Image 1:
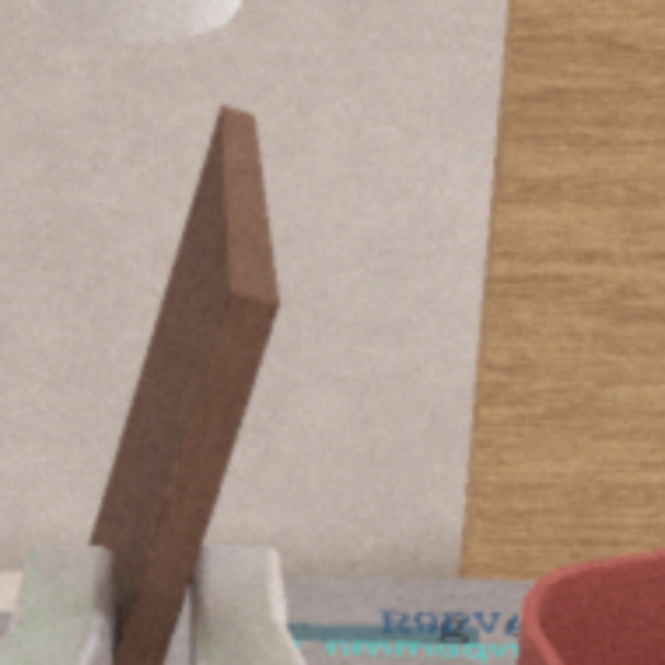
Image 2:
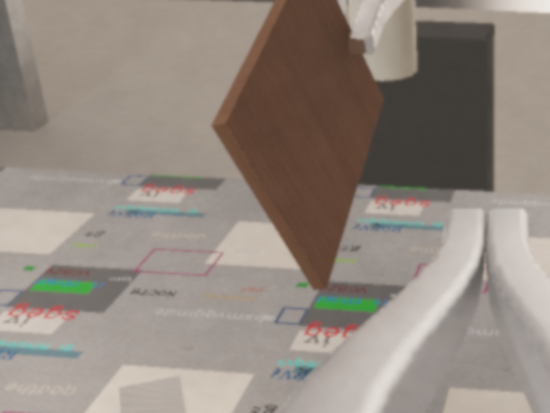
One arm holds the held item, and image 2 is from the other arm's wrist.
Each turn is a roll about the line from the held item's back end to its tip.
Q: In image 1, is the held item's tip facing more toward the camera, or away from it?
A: away

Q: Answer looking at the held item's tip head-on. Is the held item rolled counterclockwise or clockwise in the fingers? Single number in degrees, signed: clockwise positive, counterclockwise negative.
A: -16.9

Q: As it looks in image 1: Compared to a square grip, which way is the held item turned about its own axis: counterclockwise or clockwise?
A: clockwise

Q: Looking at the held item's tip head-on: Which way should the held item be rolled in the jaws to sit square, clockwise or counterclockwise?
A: clockwise
